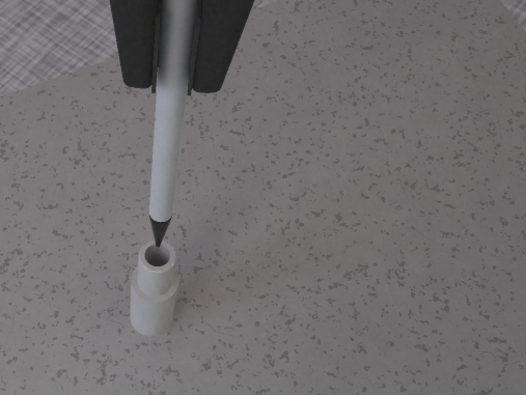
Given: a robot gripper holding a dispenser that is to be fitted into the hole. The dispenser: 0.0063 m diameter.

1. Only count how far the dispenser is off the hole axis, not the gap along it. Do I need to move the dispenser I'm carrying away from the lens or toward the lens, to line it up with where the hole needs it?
I need to move it toward the lens.
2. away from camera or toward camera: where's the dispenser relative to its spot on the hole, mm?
away from camera, 1 mm
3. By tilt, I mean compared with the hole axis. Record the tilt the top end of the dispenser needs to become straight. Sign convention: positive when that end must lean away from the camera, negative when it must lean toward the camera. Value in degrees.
-3°
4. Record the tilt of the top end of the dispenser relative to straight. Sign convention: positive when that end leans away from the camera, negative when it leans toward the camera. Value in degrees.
3°
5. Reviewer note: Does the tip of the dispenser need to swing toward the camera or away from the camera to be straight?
The tip needs to swing 3° away from the camera.
